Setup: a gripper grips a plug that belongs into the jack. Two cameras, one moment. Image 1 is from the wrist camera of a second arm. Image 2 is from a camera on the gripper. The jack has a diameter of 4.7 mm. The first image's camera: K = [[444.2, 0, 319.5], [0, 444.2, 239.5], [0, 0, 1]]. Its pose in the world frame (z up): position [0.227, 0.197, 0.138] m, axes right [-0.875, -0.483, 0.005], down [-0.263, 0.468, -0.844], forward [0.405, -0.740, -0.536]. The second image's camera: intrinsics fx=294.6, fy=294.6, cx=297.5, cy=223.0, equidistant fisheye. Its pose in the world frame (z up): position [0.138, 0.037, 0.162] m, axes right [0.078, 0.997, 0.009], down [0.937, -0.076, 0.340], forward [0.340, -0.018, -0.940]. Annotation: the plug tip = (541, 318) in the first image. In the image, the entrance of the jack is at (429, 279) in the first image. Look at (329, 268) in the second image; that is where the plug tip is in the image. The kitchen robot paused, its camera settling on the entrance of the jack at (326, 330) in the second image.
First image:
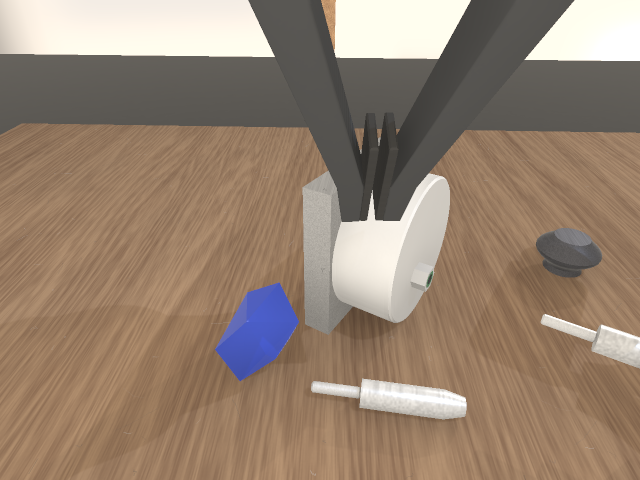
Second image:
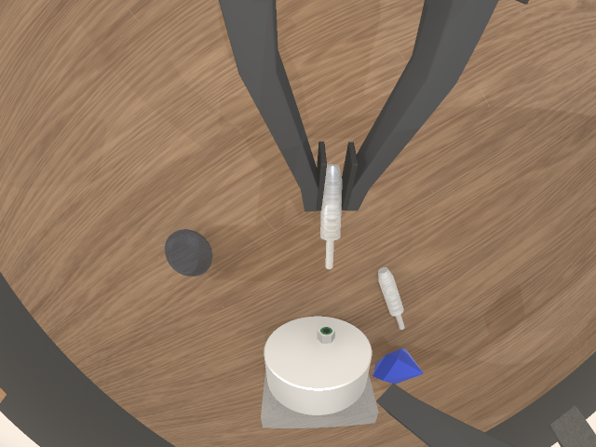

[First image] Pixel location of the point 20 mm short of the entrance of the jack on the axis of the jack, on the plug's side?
(478, 296)
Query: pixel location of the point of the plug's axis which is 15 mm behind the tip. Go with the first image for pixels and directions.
(586, 334)
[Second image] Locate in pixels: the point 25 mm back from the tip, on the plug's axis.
(330, 223)
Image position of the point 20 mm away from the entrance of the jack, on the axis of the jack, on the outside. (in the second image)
(327, 304)
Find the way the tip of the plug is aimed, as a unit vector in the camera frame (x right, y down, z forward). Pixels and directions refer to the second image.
[0.01, 0.94, 0.34]
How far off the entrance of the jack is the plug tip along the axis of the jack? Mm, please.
43.6 mm
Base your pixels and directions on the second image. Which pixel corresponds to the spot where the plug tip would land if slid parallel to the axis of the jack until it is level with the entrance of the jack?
(326, 330)
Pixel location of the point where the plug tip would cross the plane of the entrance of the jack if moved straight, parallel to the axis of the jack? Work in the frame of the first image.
(429, 279)
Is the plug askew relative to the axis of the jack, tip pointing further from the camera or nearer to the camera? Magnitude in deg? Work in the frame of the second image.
0°
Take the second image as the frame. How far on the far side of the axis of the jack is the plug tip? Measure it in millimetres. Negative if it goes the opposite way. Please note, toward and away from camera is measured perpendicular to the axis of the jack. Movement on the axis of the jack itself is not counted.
0.0
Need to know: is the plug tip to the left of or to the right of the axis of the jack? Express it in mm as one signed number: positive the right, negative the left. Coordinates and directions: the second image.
0.0
